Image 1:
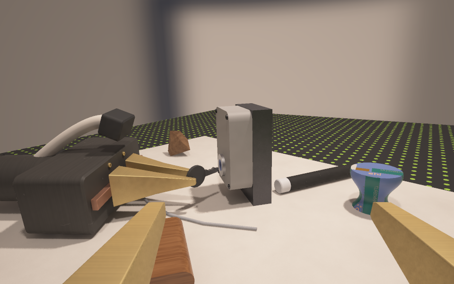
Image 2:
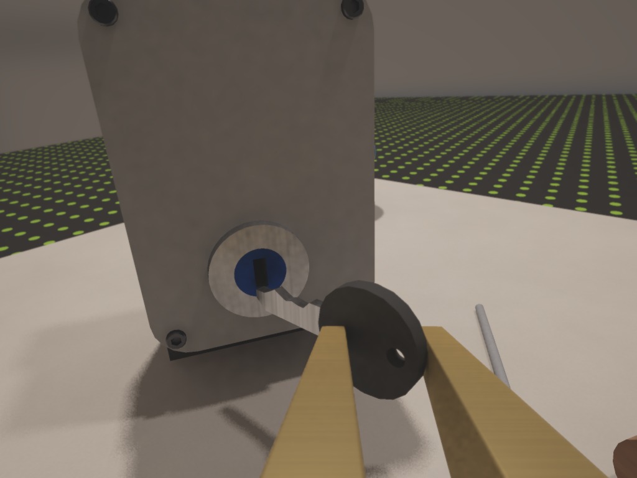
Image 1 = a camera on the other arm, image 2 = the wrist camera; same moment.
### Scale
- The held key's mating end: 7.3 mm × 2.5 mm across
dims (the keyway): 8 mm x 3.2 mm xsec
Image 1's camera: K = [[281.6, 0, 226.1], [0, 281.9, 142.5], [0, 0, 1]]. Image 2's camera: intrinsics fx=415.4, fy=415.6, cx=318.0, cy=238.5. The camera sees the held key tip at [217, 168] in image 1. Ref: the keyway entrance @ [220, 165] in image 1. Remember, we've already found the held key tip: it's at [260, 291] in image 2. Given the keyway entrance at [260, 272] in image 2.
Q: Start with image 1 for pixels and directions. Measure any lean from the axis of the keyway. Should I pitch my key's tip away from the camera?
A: No.

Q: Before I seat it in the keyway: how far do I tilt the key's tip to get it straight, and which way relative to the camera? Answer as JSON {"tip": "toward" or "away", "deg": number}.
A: {"tip": "toward", "deg": 30}

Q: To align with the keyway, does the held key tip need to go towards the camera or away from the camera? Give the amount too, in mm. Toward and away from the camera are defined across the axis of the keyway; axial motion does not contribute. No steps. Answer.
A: Towards, 2 mm

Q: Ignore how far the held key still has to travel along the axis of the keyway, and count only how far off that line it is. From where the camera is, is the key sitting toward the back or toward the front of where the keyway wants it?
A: back

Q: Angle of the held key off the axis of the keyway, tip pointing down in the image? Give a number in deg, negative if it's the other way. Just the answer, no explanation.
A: -10

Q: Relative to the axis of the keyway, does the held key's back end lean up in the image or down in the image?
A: Down

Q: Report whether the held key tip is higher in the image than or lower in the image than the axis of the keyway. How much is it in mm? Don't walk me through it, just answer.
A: Lower, 3 mm
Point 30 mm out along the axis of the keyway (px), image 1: [194, 167]
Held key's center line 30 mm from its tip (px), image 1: [197, 175]
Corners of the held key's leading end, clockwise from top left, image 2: [256, 289], [263, 286], [264, 293], [256, 297]
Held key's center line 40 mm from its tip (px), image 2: [401, 354]
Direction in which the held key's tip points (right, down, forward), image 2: [-0.76, -0.22, 0.62]
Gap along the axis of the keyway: 3 mm
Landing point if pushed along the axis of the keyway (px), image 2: [258, 286]
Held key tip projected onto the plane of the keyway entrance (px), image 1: [220, 167]
